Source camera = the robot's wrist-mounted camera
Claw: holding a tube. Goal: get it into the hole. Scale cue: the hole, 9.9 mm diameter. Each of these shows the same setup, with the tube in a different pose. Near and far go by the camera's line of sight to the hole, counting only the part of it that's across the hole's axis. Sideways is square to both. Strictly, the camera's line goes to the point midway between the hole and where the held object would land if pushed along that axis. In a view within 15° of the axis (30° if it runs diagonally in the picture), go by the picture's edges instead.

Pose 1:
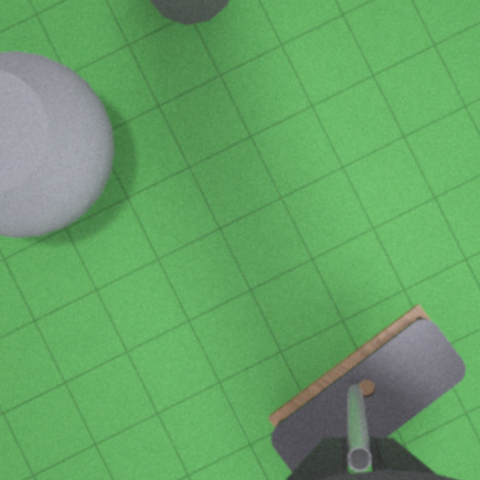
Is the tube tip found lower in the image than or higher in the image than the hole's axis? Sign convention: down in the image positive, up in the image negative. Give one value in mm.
0.0

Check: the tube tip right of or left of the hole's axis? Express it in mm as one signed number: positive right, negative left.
-6.6
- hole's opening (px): [366, 388]

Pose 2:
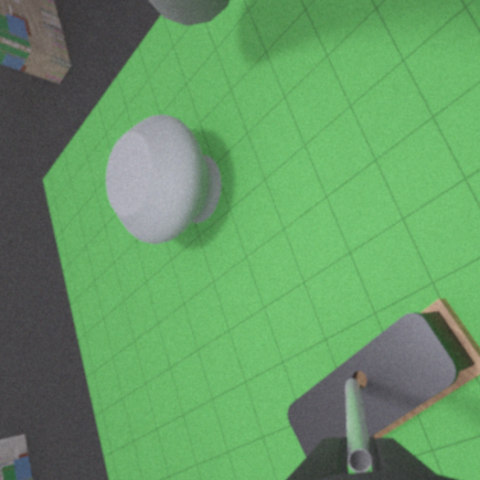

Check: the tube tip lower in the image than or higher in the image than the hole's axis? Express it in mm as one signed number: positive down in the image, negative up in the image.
1.8
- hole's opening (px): [359, 379]

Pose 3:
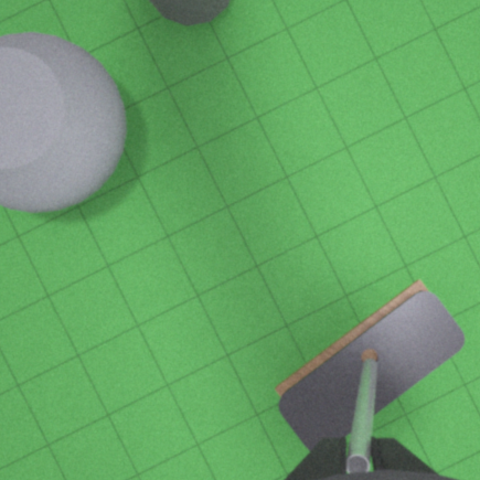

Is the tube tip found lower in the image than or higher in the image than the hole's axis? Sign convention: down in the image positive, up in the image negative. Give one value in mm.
1.0

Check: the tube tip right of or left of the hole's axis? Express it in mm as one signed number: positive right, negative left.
-0.9
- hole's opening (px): [369, 357]

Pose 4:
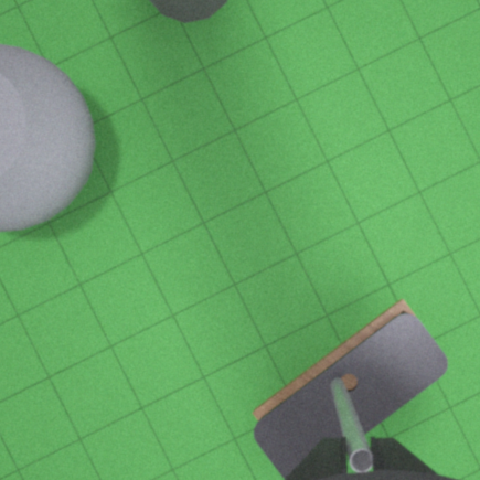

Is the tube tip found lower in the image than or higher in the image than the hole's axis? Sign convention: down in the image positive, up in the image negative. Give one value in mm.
-0.4

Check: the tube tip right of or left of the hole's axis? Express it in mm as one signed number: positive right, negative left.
-6.2
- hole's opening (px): [348, 382]

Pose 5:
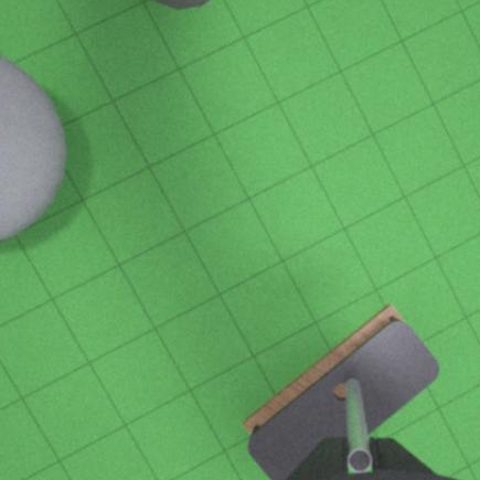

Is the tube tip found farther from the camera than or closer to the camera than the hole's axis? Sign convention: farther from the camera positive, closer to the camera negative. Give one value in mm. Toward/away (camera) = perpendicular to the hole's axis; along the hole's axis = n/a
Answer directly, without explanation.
-3.7

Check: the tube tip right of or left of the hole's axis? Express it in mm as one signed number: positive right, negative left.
6.2
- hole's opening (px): [342, 392]

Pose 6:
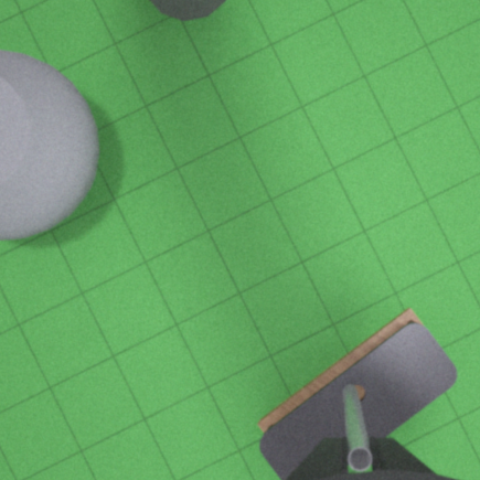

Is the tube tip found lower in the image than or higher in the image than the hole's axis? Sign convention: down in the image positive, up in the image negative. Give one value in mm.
-1.9

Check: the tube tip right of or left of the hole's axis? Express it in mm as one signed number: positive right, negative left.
-3.5
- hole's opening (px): [356, 393]

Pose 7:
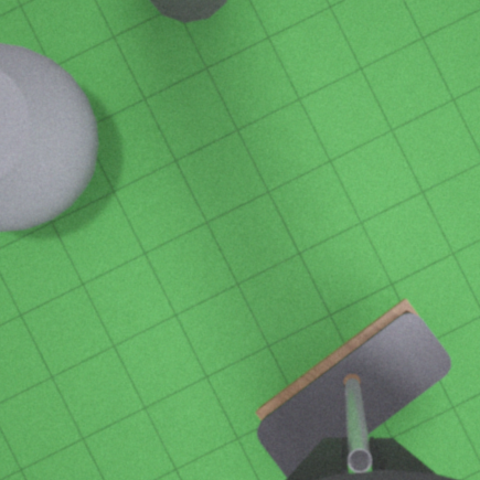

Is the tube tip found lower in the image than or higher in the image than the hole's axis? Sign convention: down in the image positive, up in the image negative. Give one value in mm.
0.0

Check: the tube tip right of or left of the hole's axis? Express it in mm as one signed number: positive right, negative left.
0.0
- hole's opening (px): [352, 382]

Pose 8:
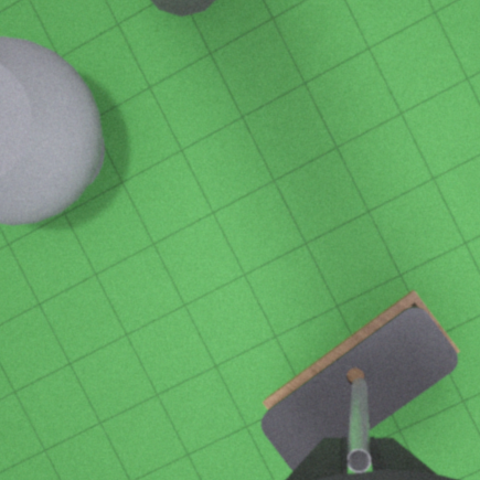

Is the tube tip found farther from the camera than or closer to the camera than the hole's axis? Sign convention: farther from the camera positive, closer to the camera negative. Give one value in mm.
3.2

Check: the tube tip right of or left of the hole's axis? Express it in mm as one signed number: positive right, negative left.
2.7
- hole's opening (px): [355, 376]
